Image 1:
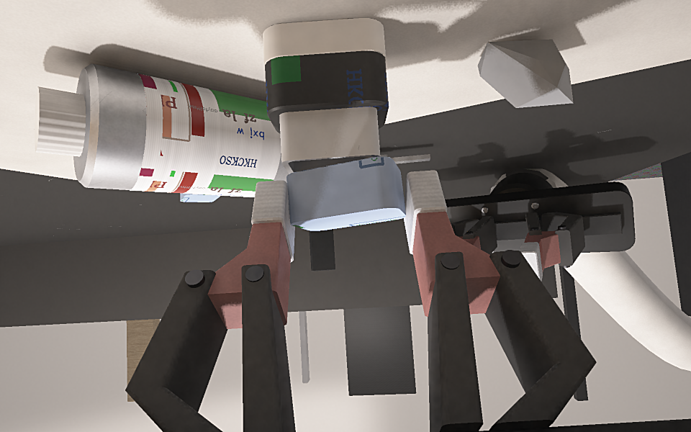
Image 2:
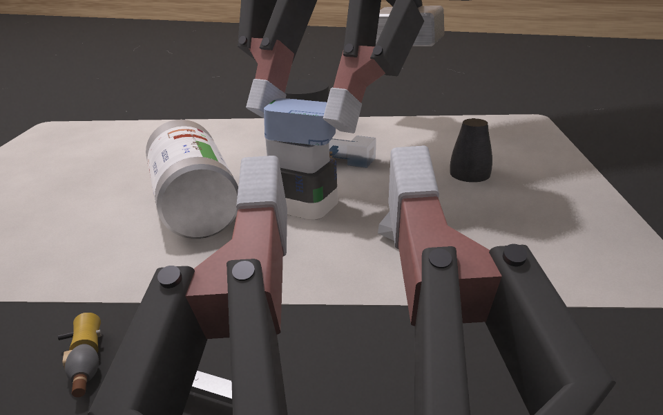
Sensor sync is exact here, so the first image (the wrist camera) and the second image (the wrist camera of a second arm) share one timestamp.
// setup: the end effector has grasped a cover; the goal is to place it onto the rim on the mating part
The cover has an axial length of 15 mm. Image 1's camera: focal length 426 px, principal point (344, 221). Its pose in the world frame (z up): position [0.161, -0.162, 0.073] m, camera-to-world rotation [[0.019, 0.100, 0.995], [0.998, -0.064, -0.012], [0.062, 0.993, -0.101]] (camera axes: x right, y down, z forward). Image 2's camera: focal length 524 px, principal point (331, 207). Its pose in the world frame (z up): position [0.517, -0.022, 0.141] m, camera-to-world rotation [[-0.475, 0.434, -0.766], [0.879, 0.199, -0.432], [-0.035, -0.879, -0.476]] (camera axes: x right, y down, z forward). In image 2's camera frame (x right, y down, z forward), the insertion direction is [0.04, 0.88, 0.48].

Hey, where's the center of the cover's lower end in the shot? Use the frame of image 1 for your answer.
(345, 174)
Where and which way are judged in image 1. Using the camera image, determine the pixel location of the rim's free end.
(332, 165)
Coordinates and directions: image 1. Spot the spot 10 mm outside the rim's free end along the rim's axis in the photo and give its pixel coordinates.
(334, 196)
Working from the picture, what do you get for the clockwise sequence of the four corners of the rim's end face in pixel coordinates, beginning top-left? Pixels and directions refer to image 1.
(280, 160), (381, 154), (376, 169), (290, 175)
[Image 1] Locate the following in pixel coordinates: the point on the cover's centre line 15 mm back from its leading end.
(350, 219)
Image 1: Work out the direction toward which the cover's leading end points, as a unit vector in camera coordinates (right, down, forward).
[-0.11, -0.98, 0.16]
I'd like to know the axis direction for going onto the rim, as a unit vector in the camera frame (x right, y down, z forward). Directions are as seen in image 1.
[-0.06, -0.99, 0.10]
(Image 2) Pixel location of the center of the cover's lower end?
(300, 135)
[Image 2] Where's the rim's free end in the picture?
(297, 136)
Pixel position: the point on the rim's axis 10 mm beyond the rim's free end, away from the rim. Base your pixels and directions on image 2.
(295, 119)
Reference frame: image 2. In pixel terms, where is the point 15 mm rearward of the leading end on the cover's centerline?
(300, 107)
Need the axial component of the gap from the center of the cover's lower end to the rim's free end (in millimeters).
2 mm
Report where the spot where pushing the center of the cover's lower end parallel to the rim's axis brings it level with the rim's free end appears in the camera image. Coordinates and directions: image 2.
(300, 139)
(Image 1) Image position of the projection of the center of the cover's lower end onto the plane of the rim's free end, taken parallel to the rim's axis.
(344, 166)
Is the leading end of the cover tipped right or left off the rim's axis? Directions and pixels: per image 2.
Left
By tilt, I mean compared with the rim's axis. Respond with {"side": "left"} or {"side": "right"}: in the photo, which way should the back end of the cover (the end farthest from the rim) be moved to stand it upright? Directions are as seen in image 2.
{"side": "left"}
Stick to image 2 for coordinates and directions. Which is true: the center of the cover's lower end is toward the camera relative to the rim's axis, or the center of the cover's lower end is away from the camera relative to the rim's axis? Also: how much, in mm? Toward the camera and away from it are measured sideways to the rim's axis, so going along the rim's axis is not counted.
Toward, 4 mm
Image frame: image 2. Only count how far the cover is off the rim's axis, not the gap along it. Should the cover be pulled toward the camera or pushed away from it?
pushed
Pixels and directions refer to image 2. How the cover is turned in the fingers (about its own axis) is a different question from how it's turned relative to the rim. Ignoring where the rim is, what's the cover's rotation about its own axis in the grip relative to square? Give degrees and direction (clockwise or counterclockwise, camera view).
15° counterclockwise
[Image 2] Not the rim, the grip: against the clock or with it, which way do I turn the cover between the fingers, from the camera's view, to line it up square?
with
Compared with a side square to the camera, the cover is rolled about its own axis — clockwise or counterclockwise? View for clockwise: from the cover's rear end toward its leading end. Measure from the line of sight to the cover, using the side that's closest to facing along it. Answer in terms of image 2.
Clockwise
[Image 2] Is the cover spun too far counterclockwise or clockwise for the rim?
Counterclockwise
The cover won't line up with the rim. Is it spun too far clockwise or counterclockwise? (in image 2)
It's spun 15° too far counterclockwise.
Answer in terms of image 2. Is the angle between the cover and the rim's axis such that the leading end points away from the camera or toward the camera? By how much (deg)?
Toward, 1 degree
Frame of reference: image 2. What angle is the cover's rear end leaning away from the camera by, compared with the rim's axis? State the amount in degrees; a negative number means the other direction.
1
